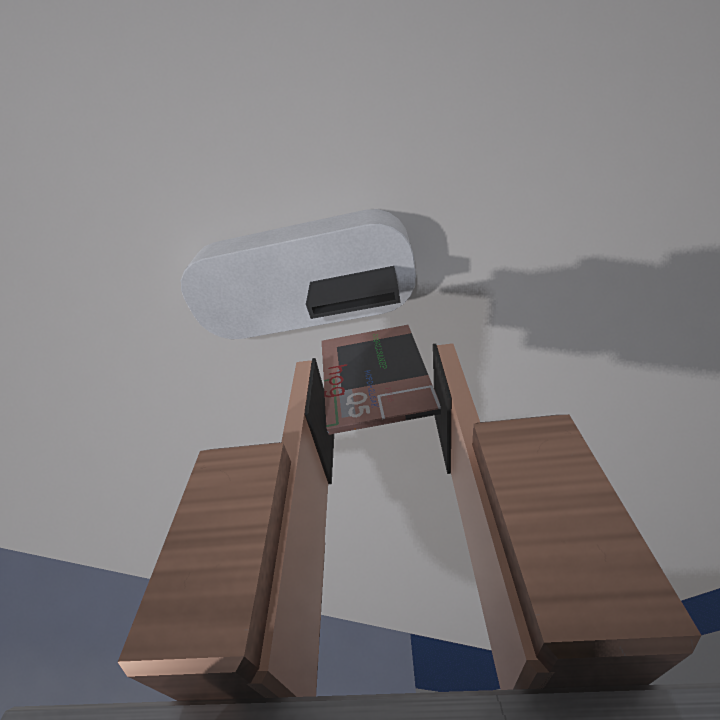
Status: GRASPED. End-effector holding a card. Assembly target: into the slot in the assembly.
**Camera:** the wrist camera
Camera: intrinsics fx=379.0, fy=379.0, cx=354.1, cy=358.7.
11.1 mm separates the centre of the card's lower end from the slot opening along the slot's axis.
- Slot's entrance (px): (353, 303)
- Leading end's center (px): (365, 335)
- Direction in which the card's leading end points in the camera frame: [-0.10, -0.61, 0.79]
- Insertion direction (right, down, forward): [0.00, -0.63, 0.78]
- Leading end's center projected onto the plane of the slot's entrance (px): (364, 313)
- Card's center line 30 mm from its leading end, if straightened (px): (368, 417)
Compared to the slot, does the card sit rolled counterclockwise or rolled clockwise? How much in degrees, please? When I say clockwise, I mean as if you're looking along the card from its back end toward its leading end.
Clockwise, 3°
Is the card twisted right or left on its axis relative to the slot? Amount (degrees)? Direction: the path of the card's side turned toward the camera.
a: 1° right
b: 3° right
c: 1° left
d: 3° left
b
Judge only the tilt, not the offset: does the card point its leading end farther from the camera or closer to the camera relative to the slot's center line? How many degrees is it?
Farther, 1°
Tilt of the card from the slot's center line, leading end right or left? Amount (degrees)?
Left, 6°
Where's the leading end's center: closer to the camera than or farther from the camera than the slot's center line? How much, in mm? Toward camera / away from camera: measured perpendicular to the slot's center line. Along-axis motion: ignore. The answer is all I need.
Farther, 3.4 mm
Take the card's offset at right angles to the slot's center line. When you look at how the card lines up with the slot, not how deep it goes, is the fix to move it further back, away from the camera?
No
